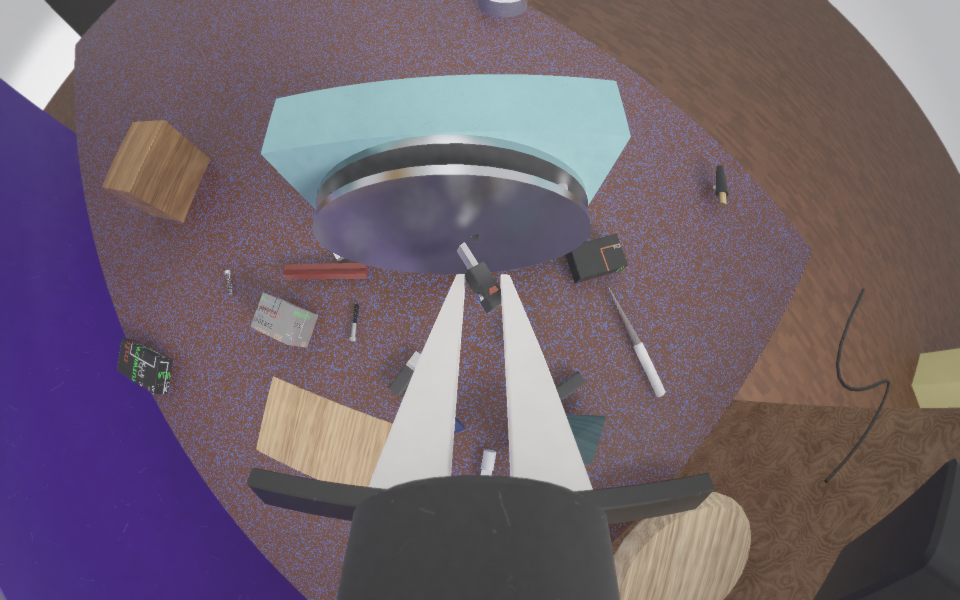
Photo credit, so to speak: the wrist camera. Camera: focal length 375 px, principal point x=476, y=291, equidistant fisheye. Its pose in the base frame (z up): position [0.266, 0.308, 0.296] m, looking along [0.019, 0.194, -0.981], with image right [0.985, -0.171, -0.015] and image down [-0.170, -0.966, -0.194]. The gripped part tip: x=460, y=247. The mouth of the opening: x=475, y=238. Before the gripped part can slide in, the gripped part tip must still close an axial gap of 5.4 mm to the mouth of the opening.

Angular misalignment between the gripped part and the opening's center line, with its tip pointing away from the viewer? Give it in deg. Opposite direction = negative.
-1

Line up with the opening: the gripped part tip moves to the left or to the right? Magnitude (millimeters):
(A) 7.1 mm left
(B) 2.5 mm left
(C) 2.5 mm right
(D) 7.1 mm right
D

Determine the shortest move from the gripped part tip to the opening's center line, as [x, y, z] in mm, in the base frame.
[6.9, -1.1, -3.5]

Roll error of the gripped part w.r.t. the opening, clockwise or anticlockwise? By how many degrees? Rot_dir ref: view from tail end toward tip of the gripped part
20° clockwise

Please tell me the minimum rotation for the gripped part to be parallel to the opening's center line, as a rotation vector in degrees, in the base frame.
[-2, 0, -30]

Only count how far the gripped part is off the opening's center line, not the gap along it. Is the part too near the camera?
Yes

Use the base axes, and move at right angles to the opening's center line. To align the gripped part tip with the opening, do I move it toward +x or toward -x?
+x

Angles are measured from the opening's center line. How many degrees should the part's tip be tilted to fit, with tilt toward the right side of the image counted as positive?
30°

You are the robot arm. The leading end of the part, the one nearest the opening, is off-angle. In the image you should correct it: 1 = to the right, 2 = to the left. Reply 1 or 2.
1

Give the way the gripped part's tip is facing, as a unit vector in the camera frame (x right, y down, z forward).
[-0.52, -0.84, 0.14]

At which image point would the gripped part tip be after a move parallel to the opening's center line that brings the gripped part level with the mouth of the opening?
x=460, y=236

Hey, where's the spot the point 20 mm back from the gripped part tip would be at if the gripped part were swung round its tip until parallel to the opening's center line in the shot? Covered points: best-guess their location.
x=460, y=289

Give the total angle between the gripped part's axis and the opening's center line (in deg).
30
